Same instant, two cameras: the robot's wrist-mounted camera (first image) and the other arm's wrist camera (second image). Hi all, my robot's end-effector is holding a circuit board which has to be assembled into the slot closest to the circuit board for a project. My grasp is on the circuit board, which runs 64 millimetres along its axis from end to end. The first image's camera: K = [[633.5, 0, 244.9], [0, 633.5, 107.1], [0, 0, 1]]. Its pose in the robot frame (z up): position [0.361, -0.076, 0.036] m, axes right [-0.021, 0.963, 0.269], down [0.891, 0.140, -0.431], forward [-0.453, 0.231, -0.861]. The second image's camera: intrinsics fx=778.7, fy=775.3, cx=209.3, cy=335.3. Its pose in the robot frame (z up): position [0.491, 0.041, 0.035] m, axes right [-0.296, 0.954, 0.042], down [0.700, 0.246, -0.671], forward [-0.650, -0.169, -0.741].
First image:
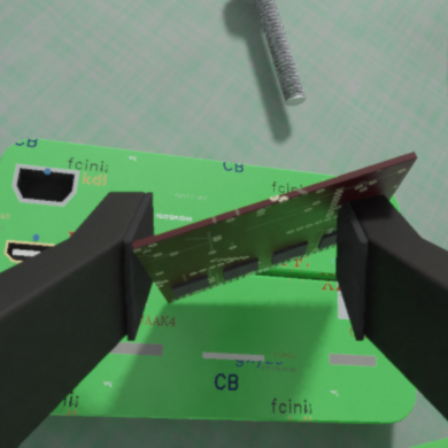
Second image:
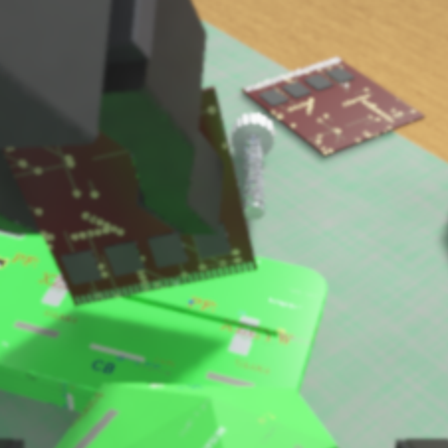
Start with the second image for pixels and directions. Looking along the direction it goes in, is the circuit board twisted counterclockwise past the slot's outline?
Yes.
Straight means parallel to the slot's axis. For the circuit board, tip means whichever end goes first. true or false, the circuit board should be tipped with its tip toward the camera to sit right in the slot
false
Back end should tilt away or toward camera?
toward
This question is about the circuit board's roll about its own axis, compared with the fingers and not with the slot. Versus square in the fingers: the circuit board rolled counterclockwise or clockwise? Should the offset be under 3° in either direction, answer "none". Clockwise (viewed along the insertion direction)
Counterclockwise
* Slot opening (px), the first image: (282, 273)
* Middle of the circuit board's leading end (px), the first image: (268, 266)
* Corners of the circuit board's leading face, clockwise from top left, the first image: (170, 297), (360, 232), (362, 237), (171, 302)
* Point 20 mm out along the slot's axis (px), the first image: (305, 259)
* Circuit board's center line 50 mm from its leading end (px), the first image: (275, 218)
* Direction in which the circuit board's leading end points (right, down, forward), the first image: [0.00, 0.44, 0.90]
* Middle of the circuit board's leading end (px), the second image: (165, 287)
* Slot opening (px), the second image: (186, 311)
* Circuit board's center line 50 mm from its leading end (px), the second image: (119, 156)
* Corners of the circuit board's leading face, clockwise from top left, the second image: (78, 303), (254, 268), (255, 271), (77, 306)
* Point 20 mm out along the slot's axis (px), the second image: (187, 267)
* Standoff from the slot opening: 0.90 cm
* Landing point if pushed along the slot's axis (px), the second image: (165, 306)
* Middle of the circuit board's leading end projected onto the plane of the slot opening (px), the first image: (259, 273)
